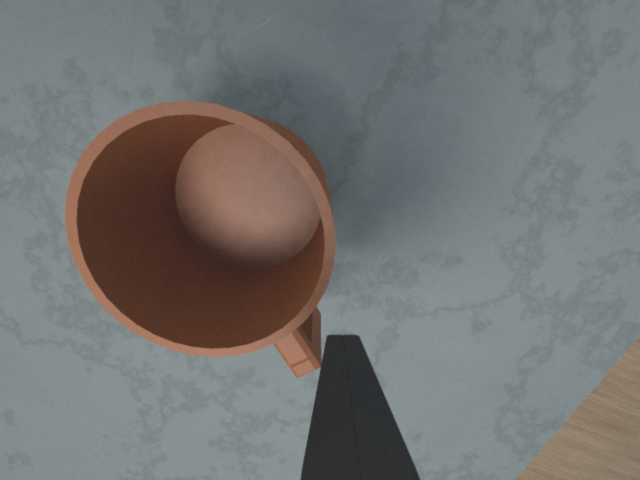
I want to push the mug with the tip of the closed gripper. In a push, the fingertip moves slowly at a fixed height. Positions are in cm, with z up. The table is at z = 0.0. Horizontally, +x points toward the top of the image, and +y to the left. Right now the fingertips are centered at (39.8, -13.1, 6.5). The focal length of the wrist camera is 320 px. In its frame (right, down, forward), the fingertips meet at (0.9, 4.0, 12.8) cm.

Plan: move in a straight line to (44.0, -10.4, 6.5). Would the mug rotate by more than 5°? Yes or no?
Yes
